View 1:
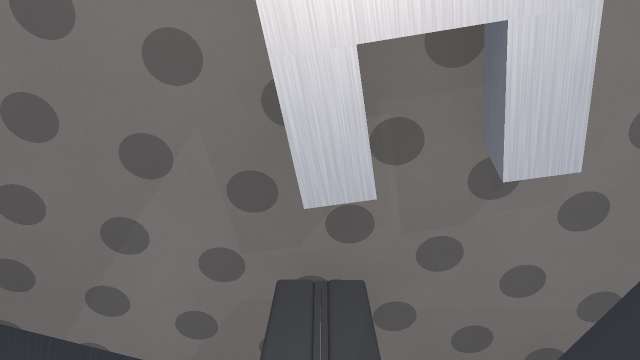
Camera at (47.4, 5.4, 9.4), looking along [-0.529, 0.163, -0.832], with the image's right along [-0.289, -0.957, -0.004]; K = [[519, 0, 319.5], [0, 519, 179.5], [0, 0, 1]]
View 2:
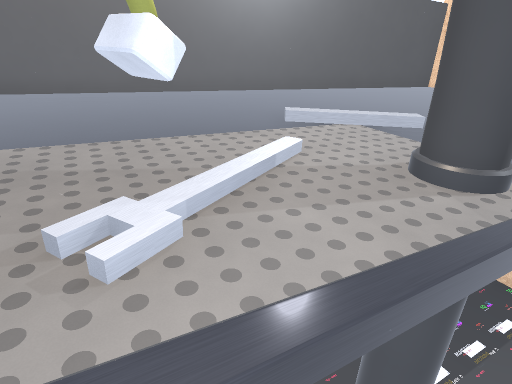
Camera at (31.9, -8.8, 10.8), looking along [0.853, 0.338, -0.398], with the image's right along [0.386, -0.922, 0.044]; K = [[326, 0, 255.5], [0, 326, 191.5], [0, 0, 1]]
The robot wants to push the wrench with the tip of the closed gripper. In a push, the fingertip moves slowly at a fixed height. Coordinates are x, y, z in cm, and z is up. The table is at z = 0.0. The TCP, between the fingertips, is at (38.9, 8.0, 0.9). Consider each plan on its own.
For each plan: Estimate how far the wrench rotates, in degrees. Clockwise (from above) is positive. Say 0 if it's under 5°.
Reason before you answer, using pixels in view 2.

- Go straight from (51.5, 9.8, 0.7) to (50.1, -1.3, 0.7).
Center of mass: (219, 181)
Path: (134, 177) to (250, 213)
Looking along the push, its line passes 3.4 cm right of the center of mass.
Pushing on the right turns it counterclockwise.
Answer: -27

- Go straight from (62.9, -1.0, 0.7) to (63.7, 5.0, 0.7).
Center of mass: (219, 181)
Path: (298, 161) to (247, 150)
Looking along the push, its line passes 9.3 cm right of the center of mass.
Pushing on the right turns it counterclockwise.
Answer: -18

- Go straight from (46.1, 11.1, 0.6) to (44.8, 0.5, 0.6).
Center of mass: (219, 181)
Path: (66, 199) to (182, 246)
Looking along the push, its line passes 8.9 cm right of the center of mass.
Pushing on the right turns it counterclockwise.
Answer: -25
